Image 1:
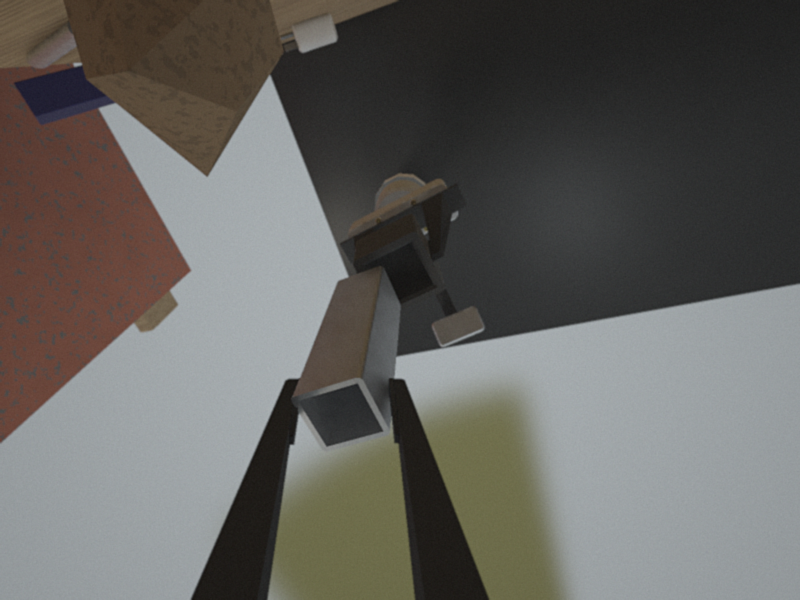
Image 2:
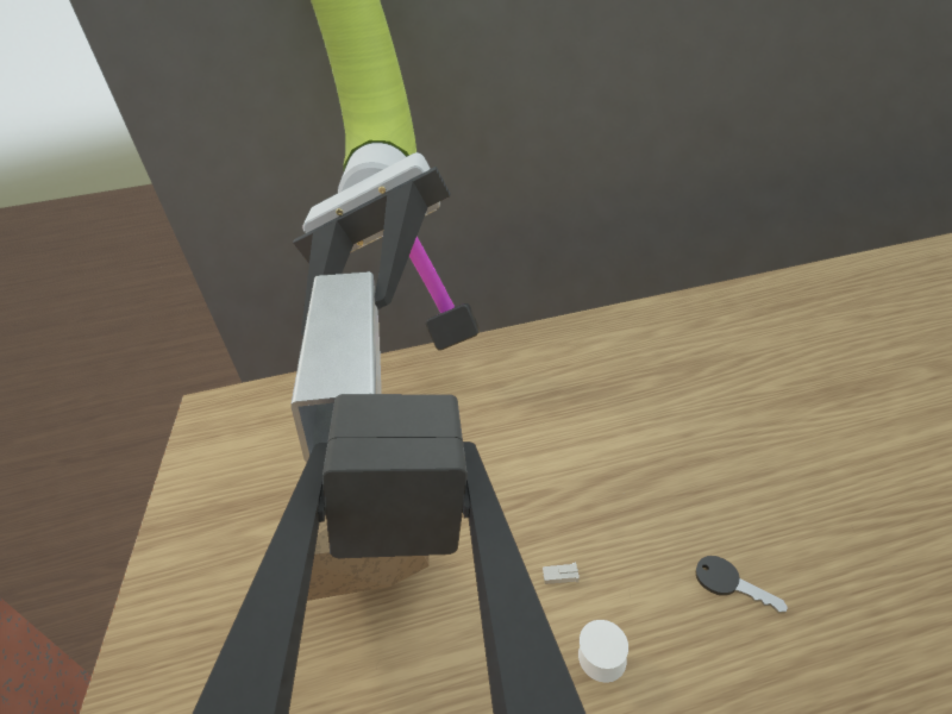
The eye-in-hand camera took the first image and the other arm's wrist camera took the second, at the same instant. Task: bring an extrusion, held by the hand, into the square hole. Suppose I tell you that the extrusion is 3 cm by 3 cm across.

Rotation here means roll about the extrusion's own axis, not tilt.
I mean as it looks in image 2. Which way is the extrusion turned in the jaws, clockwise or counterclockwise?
clockwise

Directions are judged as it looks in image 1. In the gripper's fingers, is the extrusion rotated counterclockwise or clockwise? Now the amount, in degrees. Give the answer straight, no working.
25.8° counterclockwise

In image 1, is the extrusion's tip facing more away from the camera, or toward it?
away

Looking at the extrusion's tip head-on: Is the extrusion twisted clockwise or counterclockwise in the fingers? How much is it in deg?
25.8° clockwise
